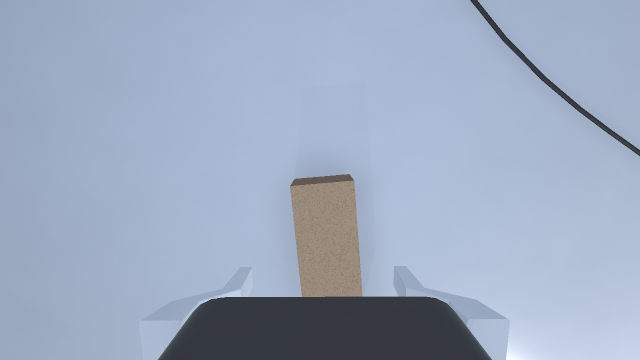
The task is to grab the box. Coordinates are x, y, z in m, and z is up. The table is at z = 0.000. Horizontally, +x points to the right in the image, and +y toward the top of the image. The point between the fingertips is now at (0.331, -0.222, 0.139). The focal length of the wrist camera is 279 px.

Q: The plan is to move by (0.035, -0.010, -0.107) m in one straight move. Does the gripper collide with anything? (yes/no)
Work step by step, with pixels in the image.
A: Path of the gripper's tip: (323, 276) to (363, 226)
Height above the table: 0.139 m to 0.032 m
After 0.106 m, a finger hits the box at (314, 234).
Answer: yes
